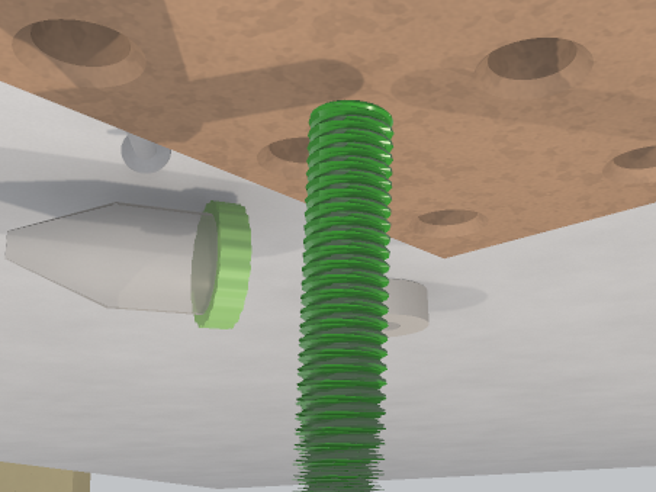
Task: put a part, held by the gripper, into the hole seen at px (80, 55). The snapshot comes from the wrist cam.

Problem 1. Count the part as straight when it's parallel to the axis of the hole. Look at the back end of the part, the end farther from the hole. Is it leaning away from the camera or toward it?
Away

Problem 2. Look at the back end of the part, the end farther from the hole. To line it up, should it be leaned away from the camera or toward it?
Toward it

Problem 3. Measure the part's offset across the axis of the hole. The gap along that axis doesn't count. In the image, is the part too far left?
No

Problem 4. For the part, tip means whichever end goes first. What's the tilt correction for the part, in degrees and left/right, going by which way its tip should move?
3° left

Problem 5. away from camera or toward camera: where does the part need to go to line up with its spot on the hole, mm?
toward camera, 0.8 mm

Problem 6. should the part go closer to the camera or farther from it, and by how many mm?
closer to the camera, 0.8 mm
